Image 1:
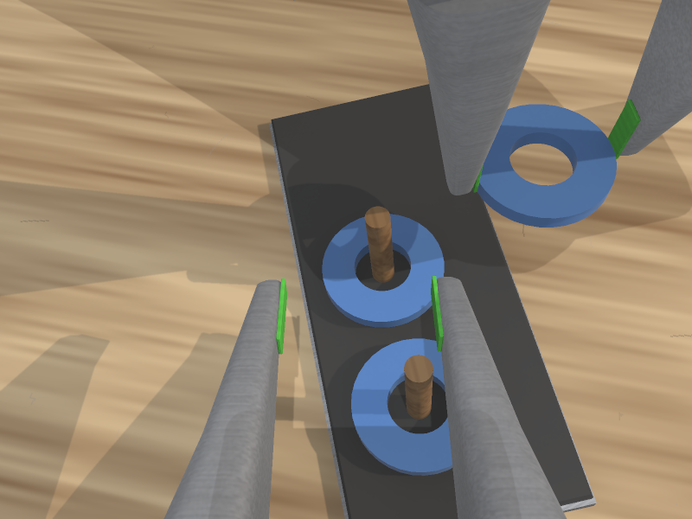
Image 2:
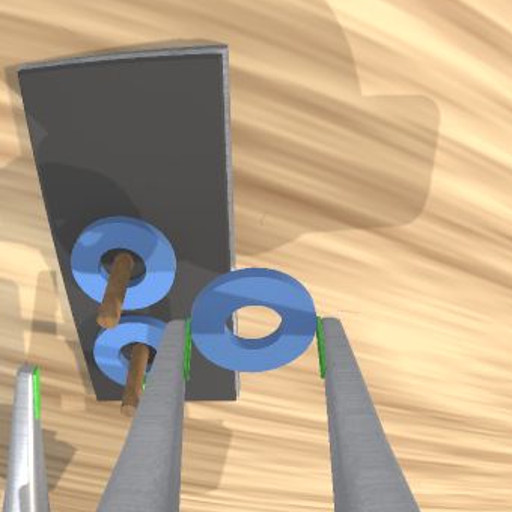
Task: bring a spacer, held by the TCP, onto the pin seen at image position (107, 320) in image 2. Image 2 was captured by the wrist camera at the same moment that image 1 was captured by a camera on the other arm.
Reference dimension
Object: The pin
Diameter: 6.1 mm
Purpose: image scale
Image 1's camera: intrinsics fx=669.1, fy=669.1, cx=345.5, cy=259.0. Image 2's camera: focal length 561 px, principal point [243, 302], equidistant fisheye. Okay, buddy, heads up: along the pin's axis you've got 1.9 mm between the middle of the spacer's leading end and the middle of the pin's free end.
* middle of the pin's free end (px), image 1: [377, 217]
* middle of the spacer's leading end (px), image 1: [539, 169]
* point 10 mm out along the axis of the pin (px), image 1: [375, 193]
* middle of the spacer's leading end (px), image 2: [253, 317]
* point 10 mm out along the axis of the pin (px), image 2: [100, 345]
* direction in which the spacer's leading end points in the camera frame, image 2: [-0.04, -0.63, 0.78]
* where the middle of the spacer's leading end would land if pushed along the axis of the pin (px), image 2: [253, 313]
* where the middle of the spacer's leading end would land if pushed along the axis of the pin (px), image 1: [538, 173]
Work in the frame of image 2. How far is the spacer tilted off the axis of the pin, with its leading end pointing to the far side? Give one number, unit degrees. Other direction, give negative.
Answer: 0
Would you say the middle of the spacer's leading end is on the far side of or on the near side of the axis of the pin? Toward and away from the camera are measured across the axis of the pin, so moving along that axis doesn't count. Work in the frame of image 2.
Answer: near side
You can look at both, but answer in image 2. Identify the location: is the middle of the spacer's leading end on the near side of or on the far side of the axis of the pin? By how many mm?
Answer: near side, 10 mm
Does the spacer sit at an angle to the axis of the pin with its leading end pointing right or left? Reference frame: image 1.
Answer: left
